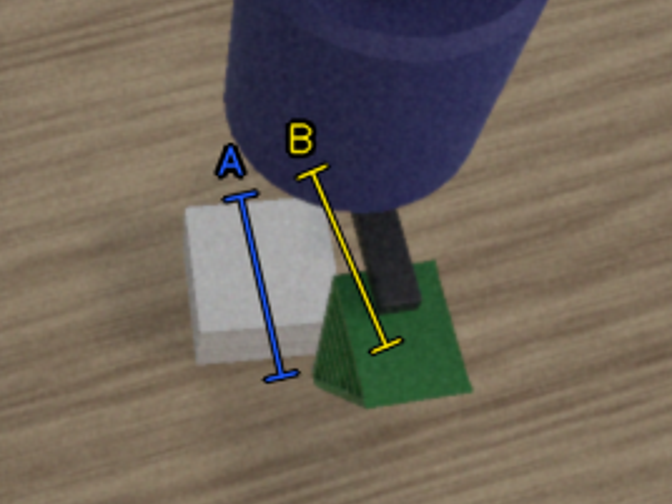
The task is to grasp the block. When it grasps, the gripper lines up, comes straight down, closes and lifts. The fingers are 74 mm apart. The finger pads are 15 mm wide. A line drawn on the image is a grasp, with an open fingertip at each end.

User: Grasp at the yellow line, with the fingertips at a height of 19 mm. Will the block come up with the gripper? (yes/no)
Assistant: no
